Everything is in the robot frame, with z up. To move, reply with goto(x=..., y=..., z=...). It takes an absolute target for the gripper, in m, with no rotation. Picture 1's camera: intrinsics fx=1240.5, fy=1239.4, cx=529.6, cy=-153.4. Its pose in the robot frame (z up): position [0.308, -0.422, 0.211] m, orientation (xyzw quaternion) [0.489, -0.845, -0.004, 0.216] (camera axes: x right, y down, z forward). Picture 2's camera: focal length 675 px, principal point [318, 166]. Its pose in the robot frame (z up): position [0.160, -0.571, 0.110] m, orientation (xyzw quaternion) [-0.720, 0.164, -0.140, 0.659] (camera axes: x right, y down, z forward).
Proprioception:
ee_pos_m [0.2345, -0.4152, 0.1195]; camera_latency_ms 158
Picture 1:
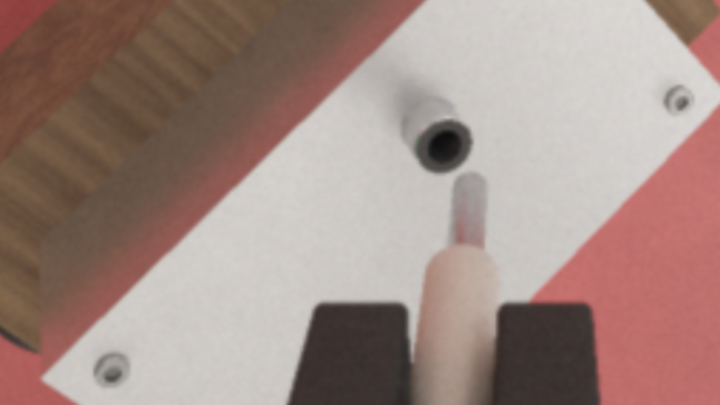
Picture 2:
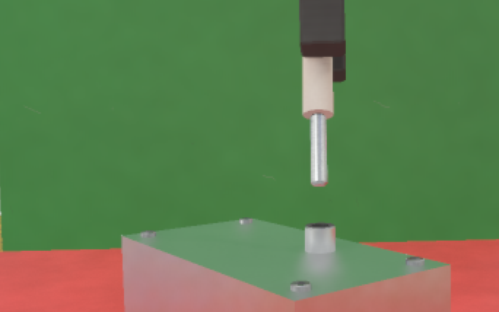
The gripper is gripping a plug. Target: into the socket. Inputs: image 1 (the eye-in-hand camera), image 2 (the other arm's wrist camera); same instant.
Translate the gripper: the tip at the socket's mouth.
goto(x=0.2346, y=-0.4152, z=0.1098)
